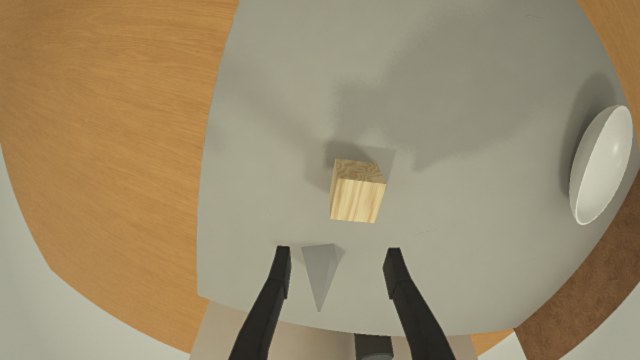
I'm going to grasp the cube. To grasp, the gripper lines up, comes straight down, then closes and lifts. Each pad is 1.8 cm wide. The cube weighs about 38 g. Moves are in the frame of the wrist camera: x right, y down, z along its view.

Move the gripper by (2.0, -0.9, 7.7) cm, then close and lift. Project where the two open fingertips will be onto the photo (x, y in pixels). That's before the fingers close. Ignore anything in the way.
(320, 223) and (383, 224)

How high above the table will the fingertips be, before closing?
2.1 cm

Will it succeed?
No
